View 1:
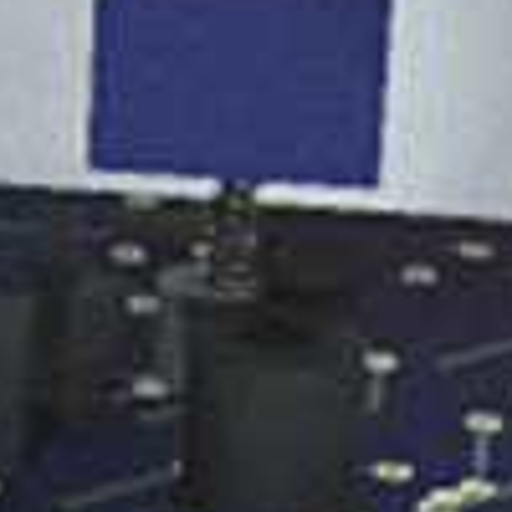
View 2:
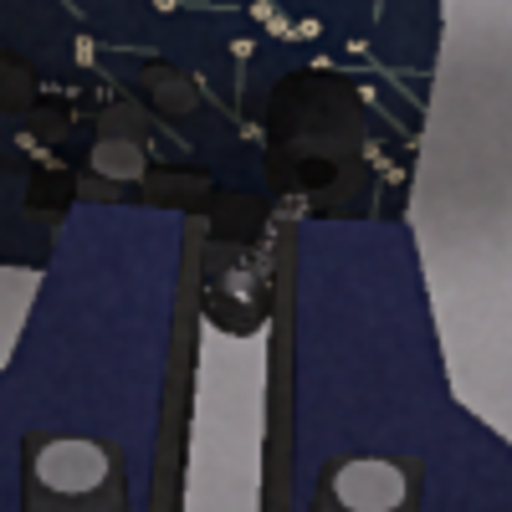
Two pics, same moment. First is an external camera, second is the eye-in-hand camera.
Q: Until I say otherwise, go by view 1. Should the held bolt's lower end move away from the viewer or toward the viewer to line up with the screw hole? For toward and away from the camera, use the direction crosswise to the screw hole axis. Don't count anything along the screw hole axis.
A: Toward
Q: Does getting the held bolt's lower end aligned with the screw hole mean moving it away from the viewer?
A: No
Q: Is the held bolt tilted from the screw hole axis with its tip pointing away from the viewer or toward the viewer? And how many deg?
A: 19° toward
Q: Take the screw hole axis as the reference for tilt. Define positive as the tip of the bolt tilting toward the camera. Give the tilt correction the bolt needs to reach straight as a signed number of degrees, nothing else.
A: -19
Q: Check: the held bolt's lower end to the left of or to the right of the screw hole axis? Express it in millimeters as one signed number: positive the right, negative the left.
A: -2.9
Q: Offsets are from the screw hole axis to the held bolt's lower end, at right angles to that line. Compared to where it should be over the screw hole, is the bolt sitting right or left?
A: left
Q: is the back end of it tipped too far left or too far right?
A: right
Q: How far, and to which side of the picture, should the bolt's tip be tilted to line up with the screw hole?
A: 4° to the right
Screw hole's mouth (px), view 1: x=276, y=335
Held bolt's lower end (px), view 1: x=223, y=294
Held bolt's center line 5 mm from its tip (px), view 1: x=235, y=199
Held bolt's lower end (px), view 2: x=295, y=204
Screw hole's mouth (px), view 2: x=315, y=172
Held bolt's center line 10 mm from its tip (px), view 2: x=257, y=269
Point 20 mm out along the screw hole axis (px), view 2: x=313, y=332
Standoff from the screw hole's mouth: 1.5 mm
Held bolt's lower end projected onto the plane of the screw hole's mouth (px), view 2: x=296, y=194
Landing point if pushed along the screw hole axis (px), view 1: x=222, y=321
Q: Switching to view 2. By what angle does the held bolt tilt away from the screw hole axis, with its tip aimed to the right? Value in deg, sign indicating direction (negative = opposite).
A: 18
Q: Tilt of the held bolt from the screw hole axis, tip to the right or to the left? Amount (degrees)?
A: 18° right
